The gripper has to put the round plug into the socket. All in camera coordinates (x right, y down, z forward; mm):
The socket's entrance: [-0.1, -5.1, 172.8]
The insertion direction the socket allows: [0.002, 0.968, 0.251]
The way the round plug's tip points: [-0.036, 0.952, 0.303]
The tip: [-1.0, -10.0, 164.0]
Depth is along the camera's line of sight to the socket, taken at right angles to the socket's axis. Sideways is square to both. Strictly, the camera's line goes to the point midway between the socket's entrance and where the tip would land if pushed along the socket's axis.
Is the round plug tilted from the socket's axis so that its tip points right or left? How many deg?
2° left
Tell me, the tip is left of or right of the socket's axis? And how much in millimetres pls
0.9 mm left
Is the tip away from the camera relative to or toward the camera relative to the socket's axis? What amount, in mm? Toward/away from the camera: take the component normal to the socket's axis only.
7.2 mm toward
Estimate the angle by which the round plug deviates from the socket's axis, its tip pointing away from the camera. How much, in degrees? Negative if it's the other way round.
3
